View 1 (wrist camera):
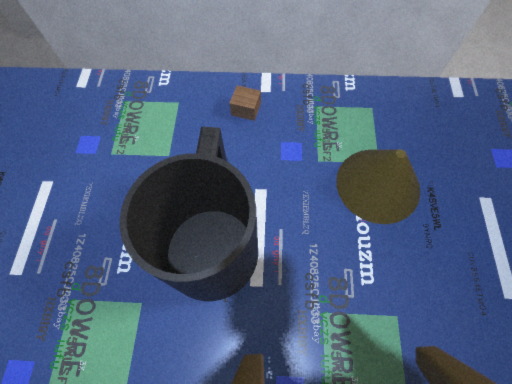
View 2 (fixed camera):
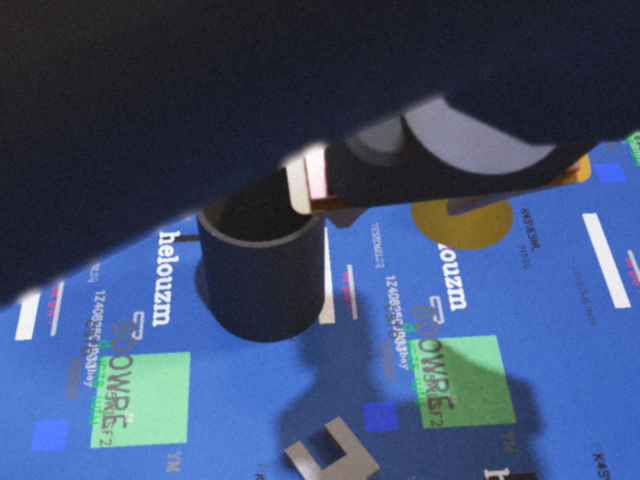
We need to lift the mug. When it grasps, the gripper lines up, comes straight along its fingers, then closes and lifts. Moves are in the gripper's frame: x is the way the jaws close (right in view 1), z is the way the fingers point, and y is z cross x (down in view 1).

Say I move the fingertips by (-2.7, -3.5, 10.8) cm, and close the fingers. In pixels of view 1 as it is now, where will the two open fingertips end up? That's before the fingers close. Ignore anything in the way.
(211, 199) and (284, 196)

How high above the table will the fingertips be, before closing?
5.5 cm

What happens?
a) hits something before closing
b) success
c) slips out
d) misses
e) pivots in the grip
b

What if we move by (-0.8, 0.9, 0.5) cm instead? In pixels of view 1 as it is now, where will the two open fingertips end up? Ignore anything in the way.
(239, 382) and (383, 375)
